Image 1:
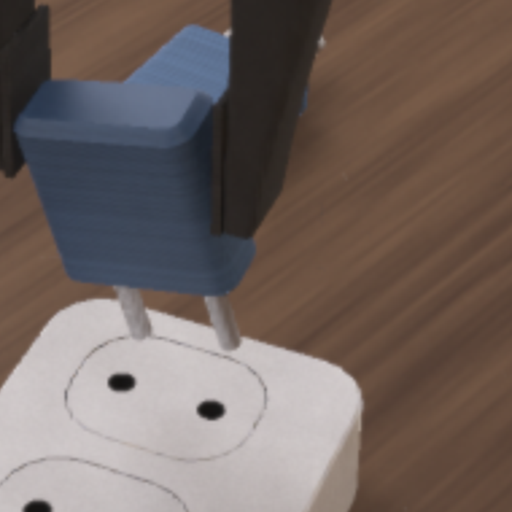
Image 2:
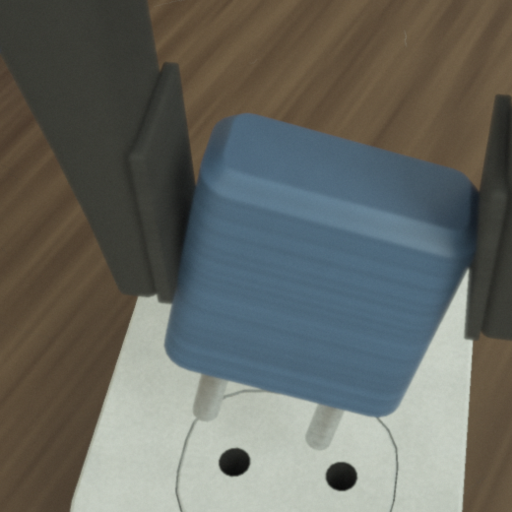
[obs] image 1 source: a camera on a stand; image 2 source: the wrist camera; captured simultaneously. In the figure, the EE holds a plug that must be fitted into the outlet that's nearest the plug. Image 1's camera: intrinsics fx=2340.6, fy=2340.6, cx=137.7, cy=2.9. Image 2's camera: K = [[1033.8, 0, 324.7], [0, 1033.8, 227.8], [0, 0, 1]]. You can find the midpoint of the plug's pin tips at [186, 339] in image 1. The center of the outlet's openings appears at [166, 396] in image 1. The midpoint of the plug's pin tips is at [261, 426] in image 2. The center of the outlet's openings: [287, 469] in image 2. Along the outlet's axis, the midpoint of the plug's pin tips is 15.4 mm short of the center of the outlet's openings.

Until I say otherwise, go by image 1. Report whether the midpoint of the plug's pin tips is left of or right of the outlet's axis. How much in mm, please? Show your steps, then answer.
Tip at [186, 339], outlet at [166, 396]
Gap along the axis ≈ 15.4 mm
Pushed straight in, it lands at [185, 399]
Its miss has a component of 19.5 px right
Scale that way ≈ 5.13 px/mm
Offset = 19.5 / 5.13 = 3.8 mm
Final answer: 3.8 mm right

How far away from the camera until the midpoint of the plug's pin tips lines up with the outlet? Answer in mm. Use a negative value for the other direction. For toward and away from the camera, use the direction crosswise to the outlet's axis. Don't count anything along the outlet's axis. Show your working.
Image 1: tip at [186, 339], outlet at [166, 396]
Image 2: tip at [261, 426], outlet at [287, 469]
Let g be the gap along the axis, d the offset away from image 1's camera, and s the offset to the right in image 1
s ≈ 3.8 mm
In image 1 it looks 10.7 mm out along the axis: 0.73 g + 0.69 d = 10.7
In image 2 it looks 7.1 mm out along the axis: 0.46 g - 0.87 d - 0.16 s = 7.1
Solving: g = 15.4 mm, d = -0.7 mm
Final answer: 0.7

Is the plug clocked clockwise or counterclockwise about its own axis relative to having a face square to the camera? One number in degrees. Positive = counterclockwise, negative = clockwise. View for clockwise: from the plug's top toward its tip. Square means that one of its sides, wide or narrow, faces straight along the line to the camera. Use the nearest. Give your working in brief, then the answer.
Across its tip, its midline runs from [132, 333] to [241, 346]
Square to the camera, that would run from [128, 358] to [243, 320]
So it's rolled about 35° clockwise
Final answer: -35

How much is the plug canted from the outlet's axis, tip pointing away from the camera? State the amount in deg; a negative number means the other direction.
1

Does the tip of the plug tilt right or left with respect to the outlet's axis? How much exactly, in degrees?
14° right

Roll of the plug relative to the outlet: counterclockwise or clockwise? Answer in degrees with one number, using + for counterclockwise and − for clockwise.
0
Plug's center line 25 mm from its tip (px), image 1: [154, 242]
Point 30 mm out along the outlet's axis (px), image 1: [166, 278]
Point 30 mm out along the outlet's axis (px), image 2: [282, 377]
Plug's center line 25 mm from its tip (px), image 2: [293, 332]
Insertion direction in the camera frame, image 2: [0.00, 0.65, 0.76]
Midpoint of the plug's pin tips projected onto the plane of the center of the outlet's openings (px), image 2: [265, 470]
